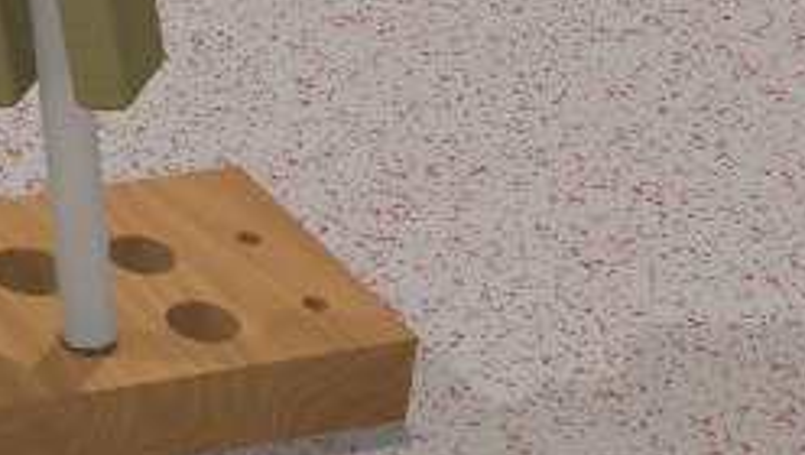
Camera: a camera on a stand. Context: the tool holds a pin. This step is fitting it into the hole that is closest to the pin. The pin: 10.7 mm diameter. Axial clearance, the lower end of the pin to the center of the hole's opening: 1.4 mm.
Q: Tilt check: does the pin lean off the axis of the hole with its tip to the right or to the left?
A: Right

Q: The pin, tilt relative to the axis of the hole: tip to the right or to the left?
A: Right
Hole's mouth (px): [88, 340]
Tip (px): [89, 334]
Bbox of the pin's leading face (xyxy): [62, 320, 116, 348]
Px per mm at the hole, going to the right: 5.1
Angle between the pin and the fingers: 6°
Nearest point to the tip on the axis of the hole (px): [89, 334]
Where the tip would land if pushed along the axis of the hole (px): [88, 340]
